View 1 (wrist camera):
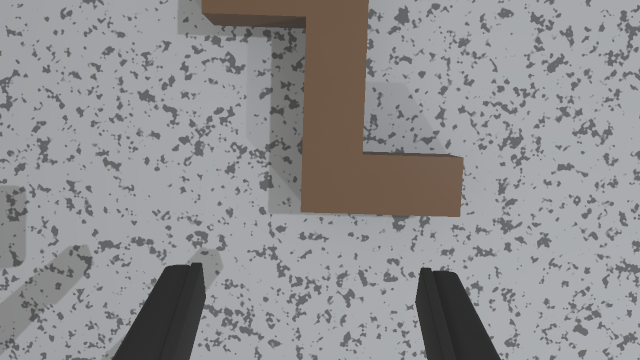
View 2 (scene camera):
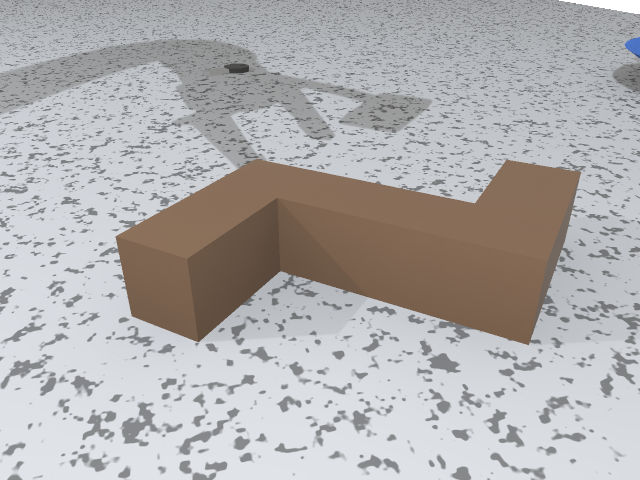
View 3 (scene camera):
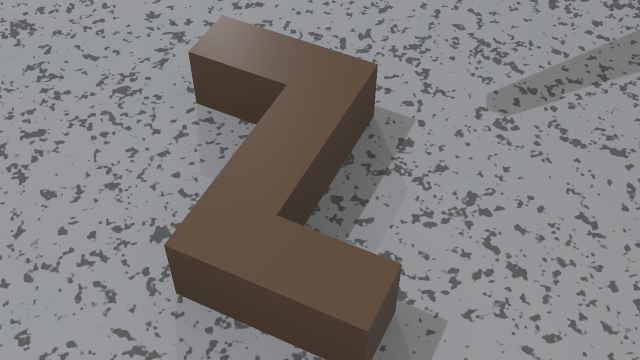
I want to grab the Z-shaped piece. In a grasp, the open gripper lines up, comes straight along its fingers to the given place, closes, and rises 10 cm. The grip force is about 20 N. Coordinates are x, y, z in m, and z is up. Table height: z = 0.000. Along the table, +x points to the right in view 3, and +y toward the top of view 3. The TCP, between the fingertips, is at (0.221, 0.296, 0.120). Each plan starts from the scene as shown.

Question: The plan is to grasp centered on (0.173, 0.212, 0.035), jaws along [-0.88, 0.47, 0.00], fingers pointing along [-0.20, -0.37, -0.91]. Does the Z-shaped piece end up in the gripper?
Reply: No

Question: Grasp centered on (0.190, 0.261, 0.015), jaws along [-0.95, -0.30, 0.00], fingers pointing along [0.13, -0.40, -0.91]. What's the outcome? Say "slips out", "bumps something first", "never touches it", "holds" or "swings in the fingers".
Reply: bumps something first

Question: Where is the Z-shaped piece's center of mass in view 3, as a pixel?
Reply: (283, 171)

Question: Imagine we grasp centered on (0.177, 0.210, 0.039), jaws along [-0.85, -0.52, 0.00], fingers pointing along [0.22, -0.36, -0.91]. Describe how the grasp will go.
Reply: The fingers miss it, and close on air.

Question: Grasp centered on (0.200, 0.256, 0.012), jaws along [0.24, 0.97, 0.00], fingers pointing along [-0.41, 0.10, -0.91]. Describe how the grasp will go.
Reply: A finger hits the Z-shaped piece on the way in.

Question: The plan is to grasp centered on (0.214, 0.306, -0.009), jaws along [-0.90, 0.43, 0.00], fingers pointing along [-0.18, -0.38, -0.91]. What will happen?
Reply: A finger hits the table on the way in.

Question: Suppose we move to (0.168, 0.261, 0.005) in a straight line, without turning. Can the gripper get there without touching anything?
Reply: No.
